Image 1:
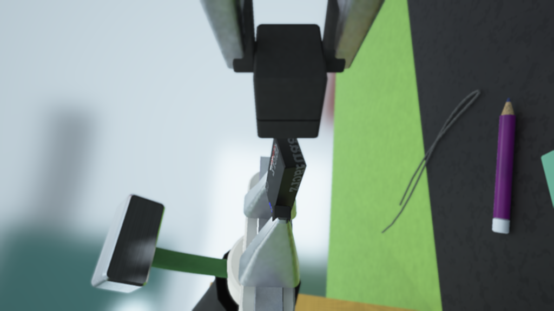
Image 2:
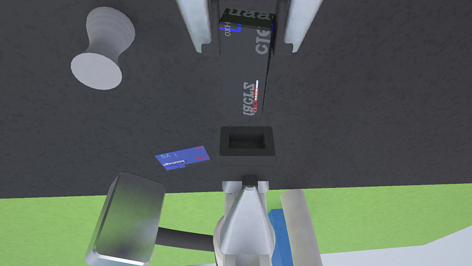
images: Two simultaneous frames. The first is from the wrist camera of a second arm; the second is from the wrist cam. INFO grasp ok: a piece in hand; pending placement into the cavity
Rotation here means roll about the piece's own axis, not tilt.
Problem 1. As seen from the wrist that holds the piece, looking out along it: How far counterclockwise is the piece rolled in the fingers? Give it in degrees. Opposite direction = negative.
-14
